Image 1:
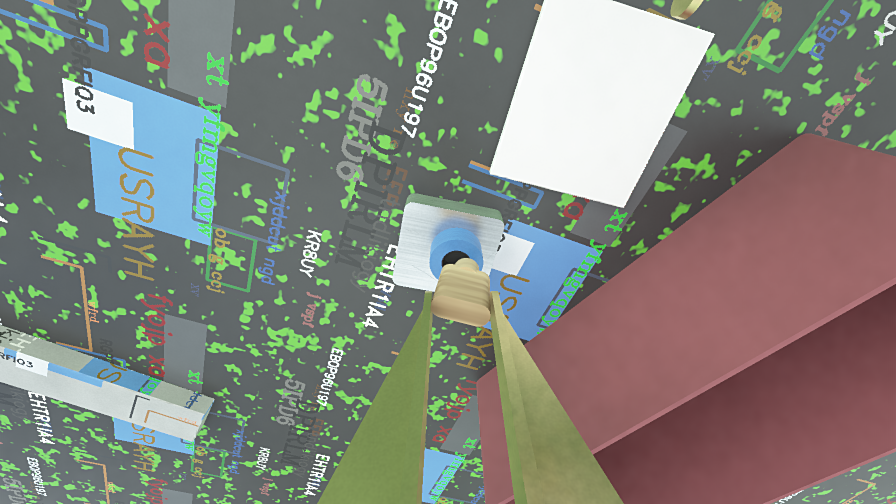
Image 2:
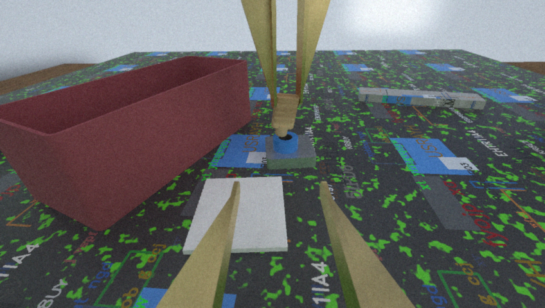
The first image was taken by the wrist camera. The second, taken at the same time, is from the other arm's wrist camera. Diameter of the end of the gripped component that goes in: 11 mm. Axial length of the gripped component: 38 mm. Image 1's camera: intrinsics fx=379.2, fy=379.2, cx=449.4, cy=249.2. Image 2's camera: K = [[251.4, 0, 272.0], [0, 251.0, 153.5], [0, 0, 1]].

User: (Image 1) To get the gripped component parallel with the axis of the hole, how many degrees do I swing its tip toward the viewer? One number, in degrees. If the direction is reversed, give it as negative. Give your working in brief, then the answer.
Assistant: Tip at (466, 269)
30 mm back along its center line: (461, 300)
If it were straight, that would be at (469, 314)
The difference has a component of 13.4 px toward the viewer
At about 2.23 px/mm, that's 13.4 / 2.23 = 6.0 mm
Its tail end leans asin(6.0 / 30) = 12° that way, so its tip points away from the viewer
Final answer: 12
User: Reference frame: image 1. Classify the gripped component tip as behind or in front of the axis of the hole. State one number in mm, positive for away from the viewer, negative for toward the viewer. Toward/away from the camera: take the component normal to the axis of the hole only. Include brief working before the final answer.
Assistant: Image 1: tip at (466, 269), hole at (456, 263)
Image 2: tip at (280, 133), hole at (285, 137)
Let g be the gap along the axis, d the offset away from image 1's camera, and s the offset to the right in image 1
s ≈ 4.2 mm
In image 1 it looks 2.7 mm out along the axis: 0.52 g + 0.85 d - 0.02 s = 2.7
In image 2 it looks 3.3 mm out along the axis: 0.88 g + 0.43 d - 0.17 s = 3.3
Solving: g = 4.2 mm, d = 0.7 mm
Final answer: 0.7
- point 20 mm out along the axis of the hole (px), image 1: (457, 290)
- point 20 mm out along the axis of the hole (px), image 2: (285, 117)
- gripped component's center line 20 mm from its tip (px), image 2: (284, 115)
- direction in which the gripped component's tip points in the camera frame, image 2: [-0.12, 0.75, 0.65]
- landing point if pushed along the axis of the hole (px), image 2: (280, 137)
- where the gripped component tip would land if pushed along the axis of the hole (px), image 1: (466, 264)
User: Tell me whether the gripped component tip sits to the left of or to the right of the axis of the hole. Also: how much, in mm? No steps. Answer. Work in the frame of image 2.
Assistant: 4.2 mm left
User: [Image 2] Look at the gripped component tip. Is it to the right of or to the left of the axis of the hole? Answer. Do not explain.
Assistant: left
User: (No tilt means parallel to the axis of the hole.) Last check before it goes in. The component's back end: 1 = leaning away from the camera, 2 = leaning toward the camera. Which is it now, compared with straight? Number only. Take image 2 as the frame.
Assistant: 2
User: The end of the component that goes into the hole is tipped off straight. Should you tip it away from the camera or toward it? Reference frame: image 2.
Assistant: toward
